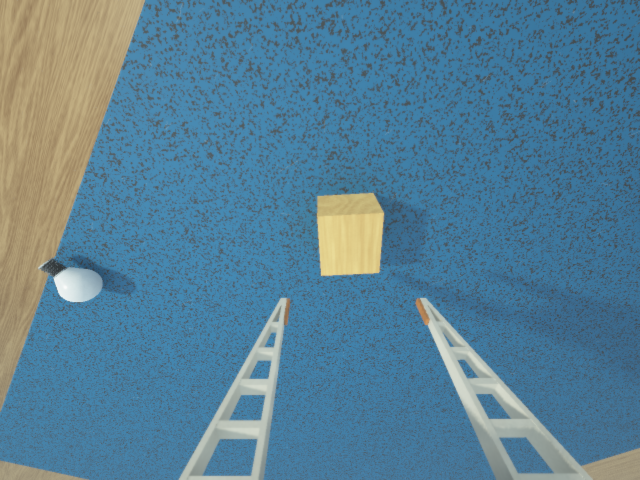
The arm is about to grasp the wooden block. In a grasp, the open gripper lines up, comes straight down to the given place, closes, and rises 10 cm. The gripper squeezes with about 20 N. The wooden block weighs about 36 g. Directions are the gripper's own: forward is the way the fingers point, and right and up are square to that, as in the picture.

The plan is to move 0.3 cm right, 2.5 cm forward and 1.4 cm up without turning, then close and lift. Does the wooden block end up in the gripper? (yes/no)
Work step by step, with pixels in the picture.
Open fingertips: (297, 254) and (411, 254)
Their height above the table: 4.1 cm
Way in: clear.
Between the pads: nothing. They close 0.7 cm short of it.
Answer: no
